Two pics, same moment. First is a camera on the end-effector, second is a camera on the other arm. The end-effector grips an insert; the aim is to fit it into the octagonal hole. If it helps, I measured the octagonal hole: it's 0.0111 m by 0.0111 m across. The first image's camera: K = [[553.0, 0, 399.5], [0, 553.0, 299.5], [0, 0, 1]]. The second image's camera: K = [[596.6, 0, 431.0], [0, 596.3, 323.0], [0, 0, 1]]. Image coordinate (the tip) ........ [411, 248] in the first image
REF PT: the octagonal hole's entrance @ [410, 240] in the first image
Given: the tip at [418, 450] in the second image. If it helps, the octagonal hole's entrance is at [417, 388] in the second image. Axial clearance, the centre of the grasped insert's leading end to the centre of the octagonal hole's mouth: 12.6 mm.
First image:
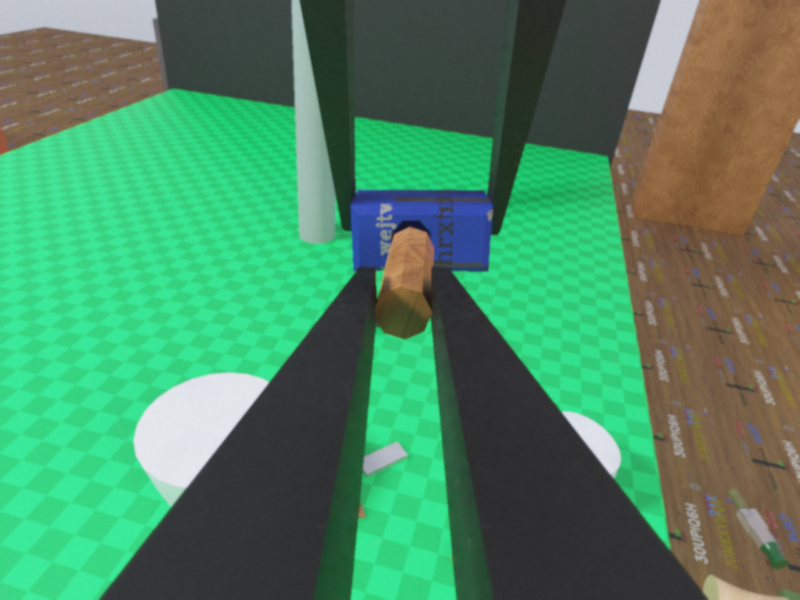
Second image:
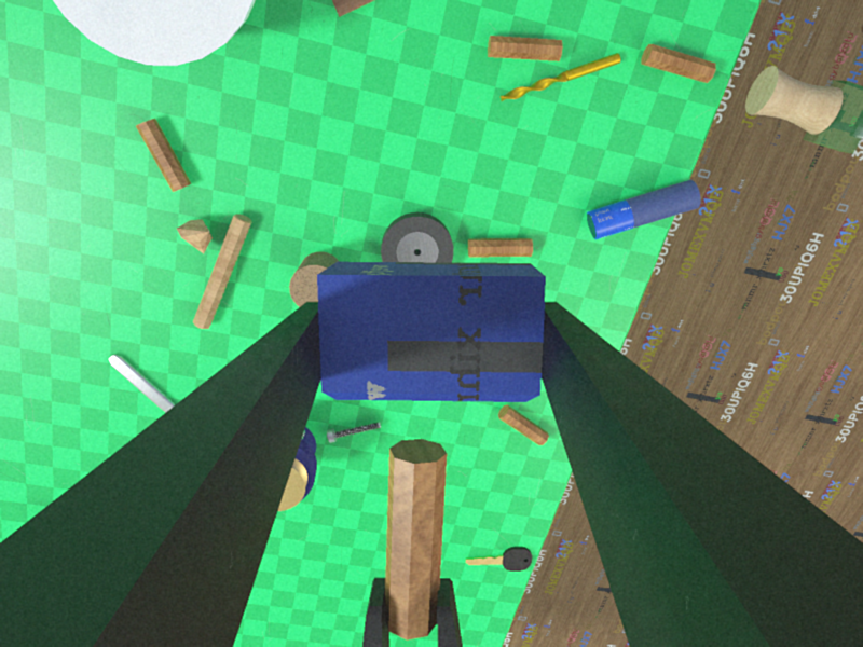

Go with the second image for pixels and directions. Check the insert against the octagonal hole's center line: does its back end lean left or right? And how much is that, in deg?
left, 2°
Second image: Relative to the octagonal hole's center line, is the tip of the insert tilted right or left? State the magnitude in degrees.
right, 2°
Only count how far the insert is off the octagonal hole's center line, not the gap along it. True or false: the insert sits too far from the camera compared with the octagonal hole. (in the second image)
False
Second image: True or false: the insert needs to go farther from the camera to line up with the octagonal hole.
True
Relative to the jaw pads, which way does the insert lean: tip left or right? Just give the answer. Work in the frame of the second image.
right
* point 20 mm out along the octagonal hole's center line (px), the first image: [410, 263]
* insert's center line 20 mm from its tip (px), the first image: [407, 276]
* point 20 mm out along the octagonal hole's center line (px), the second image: [417, 480]
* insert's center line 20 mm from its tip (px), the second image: [414, 539]
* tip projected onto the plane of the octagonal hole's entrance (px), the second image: [418, 390]
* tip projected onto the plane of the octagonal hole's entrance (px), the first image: [411, 235]
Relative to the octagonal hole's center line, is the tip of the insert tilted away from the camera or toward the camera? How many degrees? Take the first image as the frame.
toward, 1°
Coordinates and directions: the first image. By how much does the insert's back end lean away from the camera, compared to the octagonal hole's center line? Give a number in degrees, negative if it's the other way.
+1
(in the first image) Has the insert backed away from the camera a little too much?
No
